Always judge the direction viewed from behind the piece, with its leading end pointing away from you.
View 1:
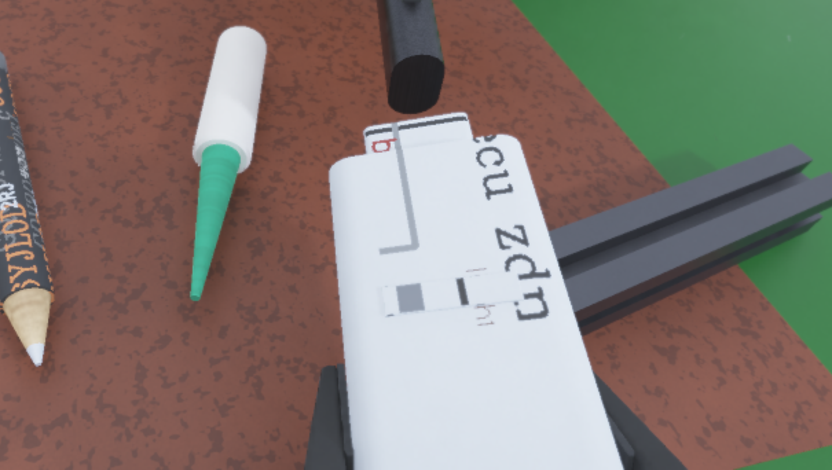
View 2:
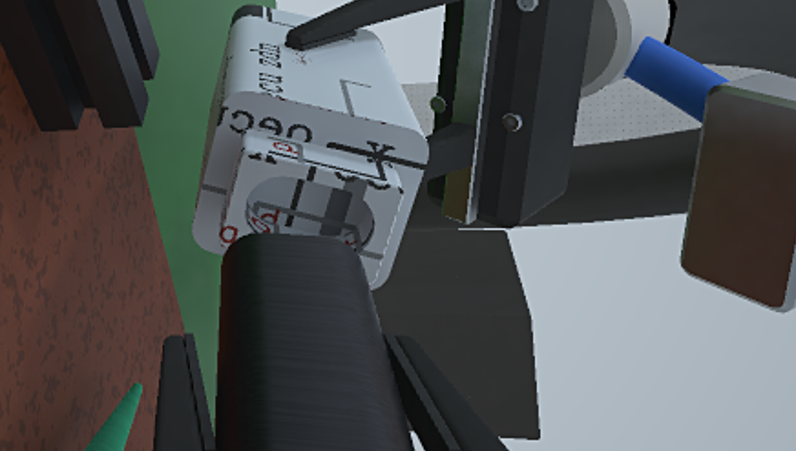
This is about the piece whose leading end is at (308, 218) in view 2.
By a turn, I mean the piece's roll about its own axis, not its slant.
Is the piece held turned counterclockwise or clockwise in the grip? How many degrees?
Counterclockwise, 10.9°
